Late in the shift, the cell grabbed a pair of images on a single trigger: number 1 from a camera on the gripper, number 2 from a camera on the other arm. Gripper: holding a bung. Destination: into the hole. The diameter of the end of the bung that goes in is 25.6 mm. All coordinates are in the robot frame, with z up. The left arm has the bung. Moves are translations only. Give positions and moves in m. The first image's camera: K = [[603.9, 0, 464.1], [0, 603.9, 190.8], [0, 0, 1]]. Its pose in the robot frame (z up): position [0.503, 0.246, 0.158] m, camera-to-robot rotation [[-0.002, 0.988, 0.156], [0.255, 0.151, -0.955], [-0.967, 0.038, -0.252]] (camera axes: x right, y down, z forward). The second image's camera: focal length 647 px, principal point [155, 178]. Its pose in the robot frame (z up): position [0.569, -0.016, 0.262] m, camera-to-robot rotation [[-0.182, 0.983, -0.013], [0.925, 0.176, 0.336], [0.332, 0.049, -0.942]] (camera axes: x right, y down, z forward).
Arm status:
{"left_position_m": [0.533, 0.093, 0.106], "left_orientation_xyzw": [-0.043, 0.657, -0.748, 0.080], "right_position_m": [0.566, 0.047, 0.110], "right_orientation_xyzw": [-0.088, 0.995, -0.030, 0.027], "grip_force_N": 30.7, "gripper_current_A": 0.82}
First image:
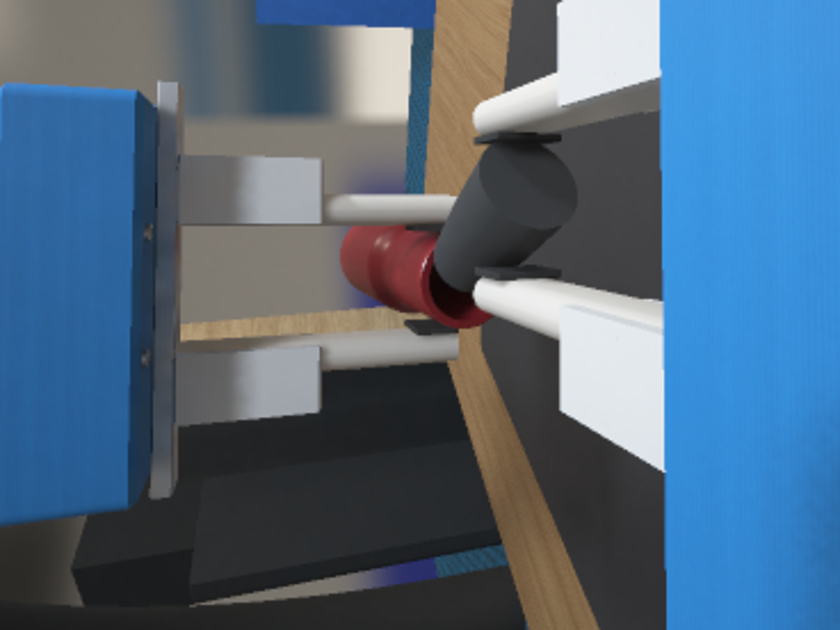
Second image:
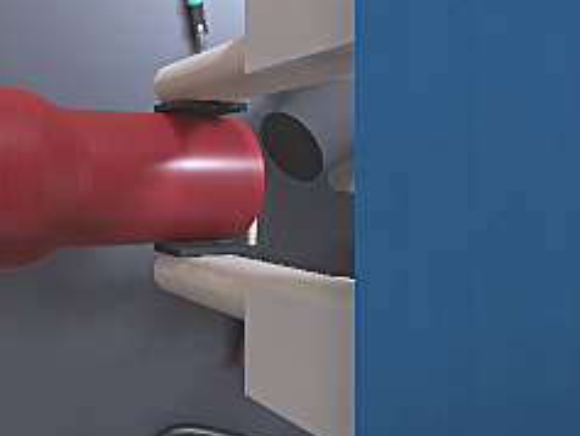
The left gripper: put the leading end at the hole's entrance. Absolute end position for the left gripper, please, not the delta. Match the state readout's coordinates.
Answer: [0.544, 0.078, 0.102]

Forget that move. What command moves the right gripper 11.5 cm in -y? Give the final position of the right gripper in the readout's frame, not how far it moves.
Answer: [0.566, -0.068, 0.110]

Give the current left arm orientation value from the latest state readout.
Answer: [-0.043, 0.657, -0.748, 0.080]
